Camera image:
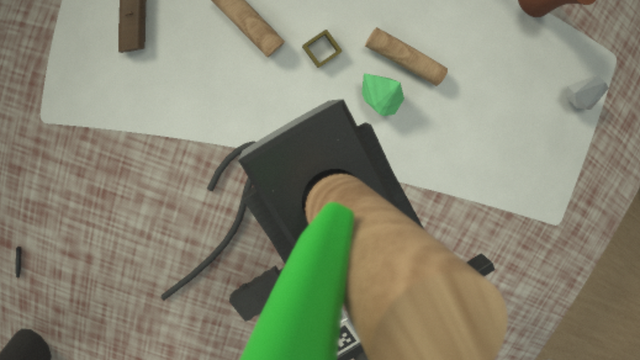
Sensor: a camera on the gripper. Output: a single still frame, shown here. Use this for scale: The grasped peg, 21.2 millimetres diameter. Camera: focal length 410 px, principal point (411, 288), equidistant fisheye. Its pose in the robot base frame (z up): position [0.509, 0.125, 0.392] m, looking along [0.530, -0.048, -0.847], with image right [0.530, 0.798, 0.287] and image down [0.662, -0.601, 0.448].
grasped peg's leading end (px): (339, 207)
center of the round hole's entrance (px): (334, 200)
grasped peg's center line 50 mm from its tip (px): (385, 267)
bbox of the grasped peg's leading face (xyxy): [305, 174, 372, 240]
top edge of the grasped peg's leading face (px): (337, 174)
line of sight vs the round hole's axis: 16°
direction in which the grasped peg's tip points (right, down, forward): [-0.34, -0.41, 0.84]
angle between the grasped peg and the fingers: 33°
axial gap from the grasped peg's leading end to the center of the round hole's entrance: 10 mm
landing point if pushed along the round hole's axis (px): (334, 200)
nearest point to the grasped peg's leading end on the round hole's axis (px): (339, 207)
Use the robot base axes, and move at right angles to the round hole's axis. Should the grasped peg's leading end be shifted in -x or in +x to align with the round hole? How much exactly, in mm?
0 mm
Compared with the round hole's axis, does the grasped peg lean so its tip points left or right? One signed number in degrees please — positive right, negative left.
0
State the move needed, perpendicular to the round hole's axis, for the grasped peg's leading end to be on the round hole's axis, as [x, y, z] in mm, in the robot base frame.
[0.0, 0.0, 0.0]
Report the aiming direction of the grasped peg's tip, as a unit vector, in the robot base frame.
[-0.01, -0.06, -1.00]
